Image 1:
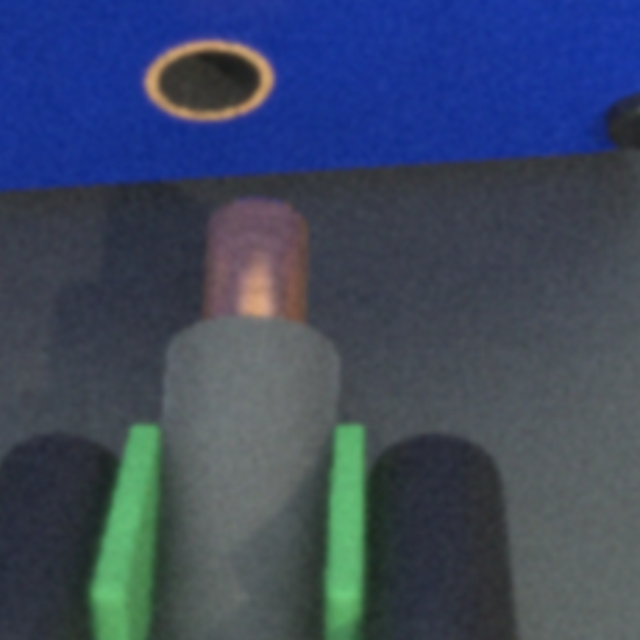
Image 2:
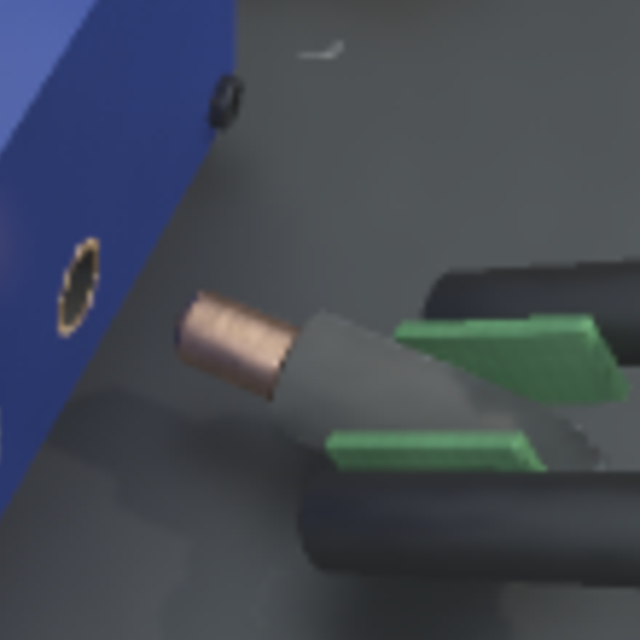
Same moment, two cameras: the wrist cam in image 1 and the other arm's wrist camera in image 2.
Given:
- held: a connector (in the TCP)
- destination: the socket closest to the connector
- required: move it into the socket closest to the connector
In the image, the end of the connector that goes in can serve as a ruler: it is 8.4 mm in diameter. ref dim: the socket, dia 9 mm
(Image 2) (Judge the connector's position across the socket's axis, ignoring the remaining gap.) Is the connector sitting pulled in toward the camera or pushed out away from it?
Pushed out away from the camera, 5.7 mm.

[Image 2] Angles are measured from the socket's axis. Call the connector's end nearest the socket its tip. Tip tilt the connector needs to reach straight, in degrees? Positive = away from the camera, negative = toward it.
-3°

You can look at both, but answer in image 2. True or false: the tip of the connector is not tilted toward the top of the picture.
False

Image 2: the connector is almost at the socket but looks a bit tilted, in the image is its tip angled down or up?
its tip is angled up.
